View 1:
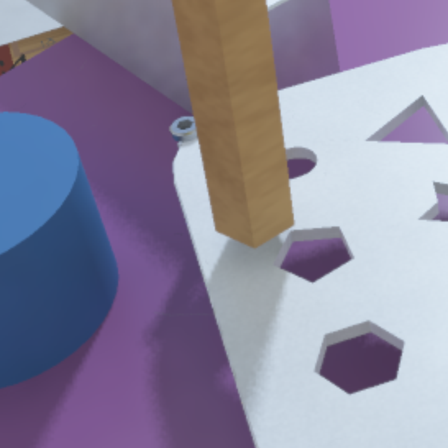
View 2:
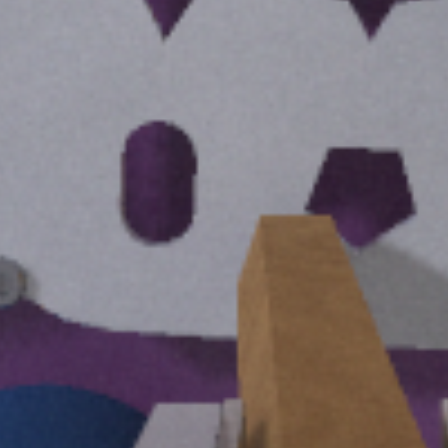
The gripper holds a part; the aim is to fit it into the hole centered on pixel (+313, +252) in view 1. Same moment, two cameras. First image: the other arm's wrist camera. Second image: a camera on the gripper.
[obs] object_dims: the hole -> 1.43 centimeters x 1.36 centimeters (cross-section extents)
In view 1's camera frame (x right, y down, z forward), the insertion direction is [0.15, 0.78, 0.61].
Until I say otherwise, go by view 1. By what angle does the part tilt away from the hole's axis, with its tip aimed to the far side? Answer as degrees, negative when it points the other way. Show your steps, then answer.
Tip at (255, 219)
30 mm back along its center line: (233, 83)
If it were straight, that would be at (222, 81)
The difference has a component of 4.0 px to the near side
At about 3.5 px/mm, that's 4.0 / 3.5 = 1.1 mm
Its tail end leans asin(1.1 / 30) = 2° that way, so its tip points to the far side
Answer: 2
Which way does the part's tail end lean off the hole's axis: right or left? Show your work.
Tip at (255, 219)
30 mm back along its center line: (233, 83)
If it were straight, that would be at (222, 81)
The difference has a component of 11.0 px right
At about 6.28 px/mm, that's 11.0 / 6.28 = 1.8 mm
Its tail end leans asin(1.8 / 30) = 3° that way, so its tip points left
Answer: right
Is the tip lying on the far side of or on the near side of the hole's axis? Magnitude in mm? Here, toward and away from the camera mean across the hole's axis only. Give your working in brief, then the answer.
Tip at (255, 219), hole at (313, 252)
Gap along the axis ≈ 4.4 mm
Pushed straight in, it lands at (259, 237)
Its miss has a component of 26.3 px to the far side
Scale that way ≈ 3.86 px/mm
Offset = 26.3 / 3.86 = 6.8 mm
Answer: 6.8 mm to the far side
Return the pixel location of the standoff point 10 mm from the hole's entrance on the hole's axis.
(305, 209)
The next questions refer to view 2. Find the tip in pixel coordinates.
(295, 262)
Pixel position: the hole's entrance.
(361, 196)
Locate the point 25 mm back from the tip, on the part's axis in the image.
(303, 304)
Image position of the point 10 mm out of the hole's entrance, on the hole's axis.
(364, 212)
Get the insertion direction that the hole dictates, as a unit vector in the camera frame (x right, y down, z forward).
[0.00, 0.03, 1.00]
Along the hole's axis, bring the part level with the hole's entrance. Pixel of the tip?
(295, 254)
